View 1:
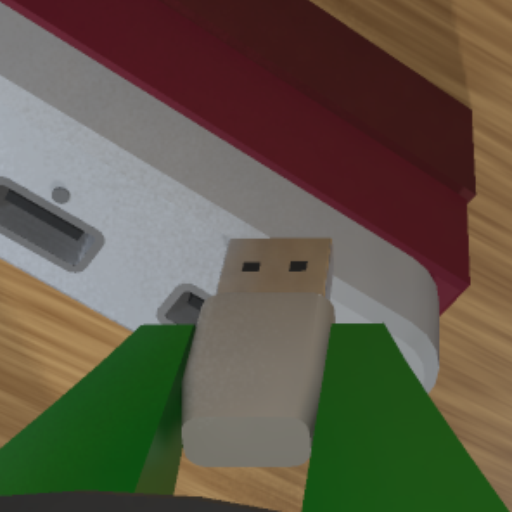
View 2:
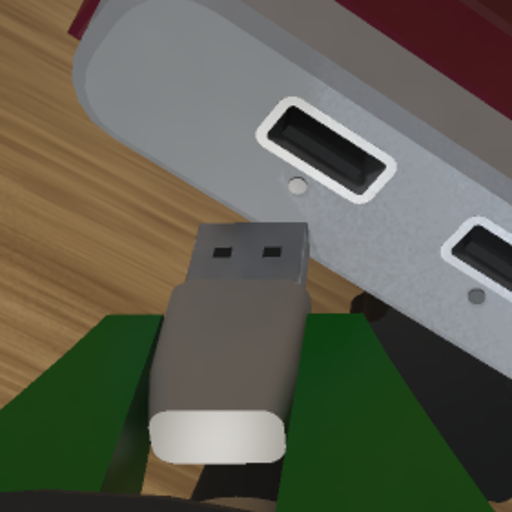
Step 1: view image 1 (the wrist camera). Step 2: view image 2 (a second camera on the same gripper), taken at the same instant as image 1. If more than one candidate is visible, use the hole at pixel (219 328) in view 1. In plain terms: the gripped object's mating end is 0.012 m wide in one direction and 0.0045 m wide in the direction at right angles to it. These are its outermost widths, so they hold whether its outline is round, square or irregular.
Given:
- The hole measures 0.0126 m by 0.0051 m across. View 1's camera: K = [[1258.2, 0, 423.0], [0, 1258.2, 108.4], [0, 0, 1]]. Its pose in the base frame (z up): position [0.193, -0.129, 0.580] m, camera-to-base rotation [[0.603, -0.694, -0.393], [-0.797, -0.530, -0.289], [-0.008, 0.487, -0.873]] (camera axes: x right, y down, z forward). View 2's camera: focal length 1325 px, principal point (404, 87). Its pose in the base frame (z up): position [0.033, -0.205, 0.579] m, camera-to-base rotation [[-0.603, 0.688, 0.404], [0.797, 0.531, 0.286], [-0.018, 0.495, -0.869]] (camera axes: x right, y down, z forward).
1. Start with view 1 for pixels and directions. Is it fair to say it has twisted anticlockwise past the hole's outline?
Yes

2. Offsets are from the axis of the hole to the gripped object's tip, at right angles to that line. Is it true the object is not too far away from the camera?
Yes
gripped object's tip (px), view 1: (281, 252)
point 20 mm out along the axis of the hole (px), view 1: (191, 447)
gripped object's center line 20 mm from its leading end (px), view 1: (260, 367)
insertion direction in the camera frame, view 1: [0.01, -0.49, 0.87]
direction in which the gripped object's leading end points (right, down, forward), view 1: [0.01, -0.49, 0.87]
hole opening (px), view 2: (326, 151)
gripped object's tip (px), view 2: (255, 237)
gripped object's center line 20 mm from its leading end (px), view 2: (232, 359)
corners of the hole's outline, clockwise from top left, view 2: (291, 103), (388, 165), (360, 196), (264, 136)
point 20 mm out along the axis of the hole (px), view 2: (312, 266)
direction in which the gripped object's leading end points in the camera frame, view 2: [0.01, -0.49, 0.87]
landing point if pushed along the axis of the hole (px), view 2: (255, 236)
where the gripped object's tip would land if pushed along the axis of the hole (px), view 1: (282, 251)

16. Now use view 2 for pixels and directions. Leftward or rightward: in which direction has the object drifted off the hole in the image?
Leftward
